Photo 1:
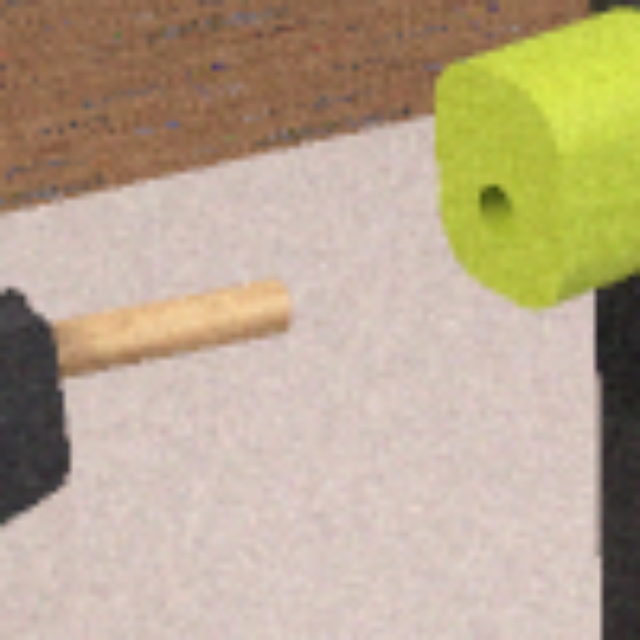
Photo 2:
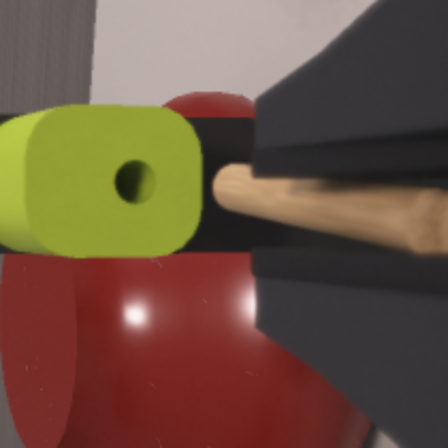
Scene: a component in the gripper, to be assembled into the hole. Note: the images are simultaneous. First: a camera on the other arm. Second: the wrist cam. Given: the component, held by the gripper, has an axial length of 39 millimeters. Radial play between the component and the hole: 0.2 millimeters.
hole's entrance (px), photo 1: (497, 212)
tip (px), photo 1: (278, 306)
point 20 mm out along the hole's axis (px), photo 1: (301, 286)
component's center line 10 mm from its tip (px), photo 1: (166, 328)
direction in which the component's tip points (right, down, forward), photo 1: [0.83, -0.17, 0.53]
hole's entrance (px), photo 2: (135, 182)
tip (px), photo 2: (236, 187)
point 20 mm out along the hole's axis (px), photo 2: (213, 177)
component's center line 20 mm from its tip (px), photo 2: (319, 202)
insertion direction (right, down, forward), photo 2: [-0.18, 0.00, 0.98]
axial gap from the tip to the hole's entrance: 21.7 mm
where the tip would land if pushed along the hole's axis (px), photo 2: (148, 191)
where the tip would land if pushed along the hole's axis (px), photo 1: (490, 225)
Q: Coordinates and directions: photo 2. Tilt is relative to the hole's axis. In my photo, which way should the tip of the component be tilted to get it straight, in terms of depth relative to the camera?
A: Toward the camera
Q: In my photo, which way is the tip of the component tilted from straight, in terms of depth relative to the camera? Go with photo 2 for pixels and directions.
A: Away from the camera
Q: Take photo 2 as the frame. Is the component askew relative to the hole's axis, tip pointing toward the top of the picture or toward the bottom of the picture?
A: up
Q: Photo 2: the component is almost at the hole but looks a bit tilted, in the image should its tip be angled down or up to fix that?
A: its tip should be angled down.
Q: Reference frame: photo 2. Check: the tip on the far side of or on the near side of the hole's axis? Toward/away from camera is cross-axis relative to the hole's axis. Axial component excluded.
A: far side
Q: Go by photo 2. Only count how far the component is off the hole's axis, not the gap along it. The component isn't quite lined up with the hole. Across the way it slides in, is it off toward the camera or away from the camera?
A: away
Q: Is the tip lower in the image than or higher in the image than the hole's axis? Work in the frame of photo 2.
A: lower
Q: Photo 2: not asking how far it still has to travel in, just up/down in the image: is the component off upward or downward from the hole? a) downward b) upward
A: a
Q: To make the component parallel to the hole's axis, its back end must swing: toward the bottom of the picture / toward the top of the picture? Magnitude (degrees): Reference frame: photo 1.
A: 8 degrees down
